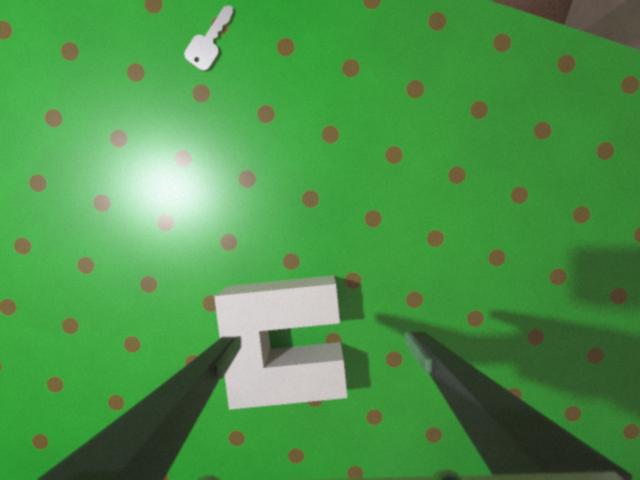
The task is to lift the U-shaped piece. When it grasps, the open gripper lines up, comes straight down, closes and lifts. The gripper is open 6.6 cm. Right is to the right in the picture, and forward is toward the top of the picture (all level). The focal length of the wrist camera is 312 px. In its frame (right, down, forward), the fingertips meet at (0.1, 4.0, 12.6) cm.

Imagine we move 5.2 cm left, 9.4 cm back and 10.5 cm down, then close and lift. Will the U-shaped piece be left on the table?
Yes

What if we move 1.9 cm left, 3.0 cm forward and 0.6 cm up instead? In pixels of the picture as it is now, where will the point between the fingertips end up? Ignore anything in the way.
(273, 267)

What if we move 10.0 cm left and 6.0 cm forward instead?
(67, 189)
